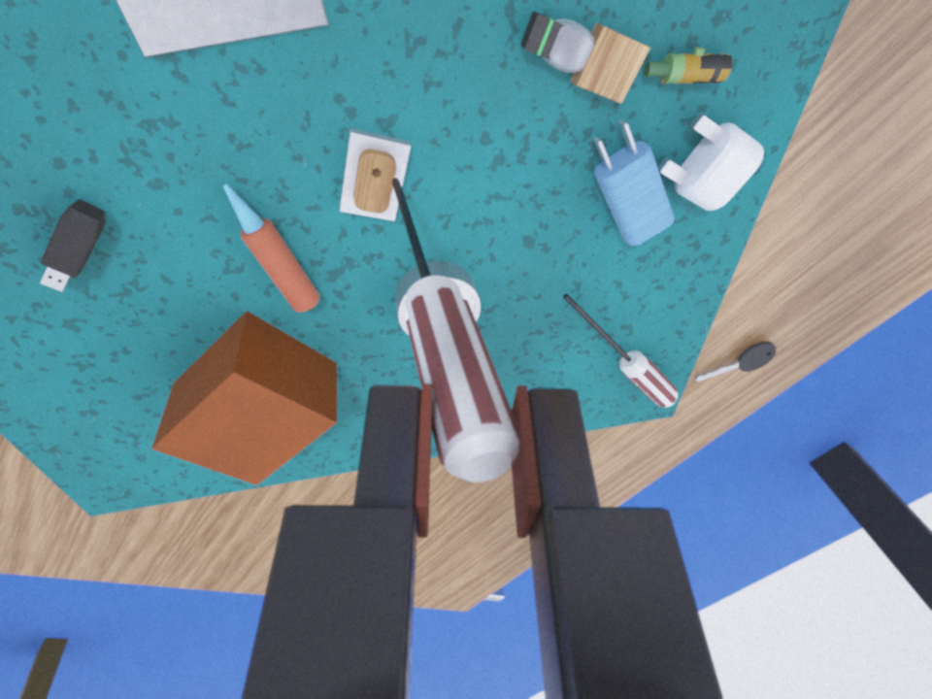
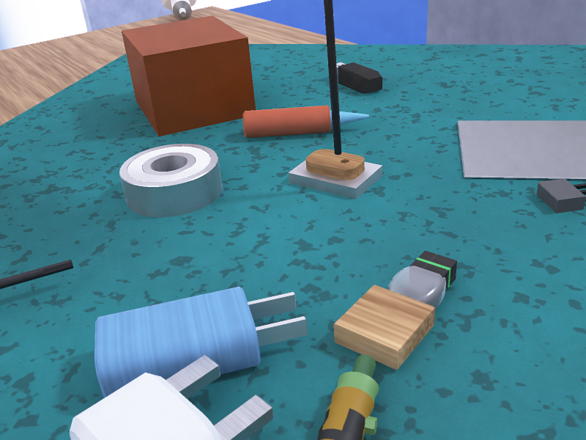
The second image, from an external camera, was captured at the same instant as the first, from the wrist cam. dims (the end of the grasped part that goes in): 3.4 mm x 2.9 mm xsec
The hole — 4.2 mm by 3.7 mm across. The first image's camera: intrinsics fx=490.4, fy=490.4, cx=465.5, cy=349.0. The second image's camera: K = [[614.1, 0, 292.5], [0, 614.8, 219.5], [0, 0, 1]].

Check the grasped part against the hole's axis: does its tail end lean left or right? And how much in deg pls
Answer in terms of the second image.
Left, 1 degree
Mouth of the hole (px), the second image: (345, 160)
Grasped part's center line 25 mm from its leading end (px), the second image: (334, 99)

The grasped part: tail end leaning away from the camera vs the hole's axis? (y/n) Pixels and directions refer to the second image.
No

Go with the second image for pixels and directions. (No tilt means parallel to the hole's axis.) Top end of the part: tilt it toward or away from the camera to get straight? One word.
away
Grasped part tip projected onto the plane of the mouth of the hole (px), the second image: (338, 167)
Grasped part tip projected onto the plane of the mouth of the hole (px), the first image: (394, 174)
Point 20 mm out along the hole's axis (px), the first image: (379, 193)
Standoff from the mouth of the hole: 6.9 mm

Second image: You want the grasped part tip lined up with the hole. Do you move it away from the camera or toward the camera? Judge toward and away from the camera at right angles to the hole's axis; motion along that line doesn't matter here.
Away

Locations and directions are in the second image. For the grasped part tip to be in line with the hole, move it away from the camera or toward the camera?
Away
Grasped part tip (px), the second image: (338, 153)
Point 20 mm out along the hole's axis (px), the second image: (343, 119)

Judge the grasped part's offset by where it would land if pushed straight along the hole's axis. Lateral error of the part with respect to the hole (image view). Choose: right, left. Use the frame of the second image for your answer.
Left

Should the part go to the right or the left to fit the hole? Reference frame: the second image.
It should go to the right.

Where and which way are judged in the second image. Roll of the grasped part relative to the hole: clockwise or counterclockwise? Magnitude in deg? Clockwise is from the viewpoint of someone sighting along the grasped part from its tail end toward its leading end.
Hard to tell from this view: somewhere between 33 degrees clockwise and 3 degrees clockwise. A closer look or another angle would help.
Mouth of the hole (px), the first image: (376, 173)
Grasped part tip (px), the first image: (395, 181)

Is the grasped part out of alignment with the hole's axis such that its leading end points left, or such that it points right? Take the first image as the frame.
Left

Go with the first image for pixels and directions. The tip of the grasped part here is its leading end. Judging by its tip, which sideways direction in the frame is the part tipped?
Left
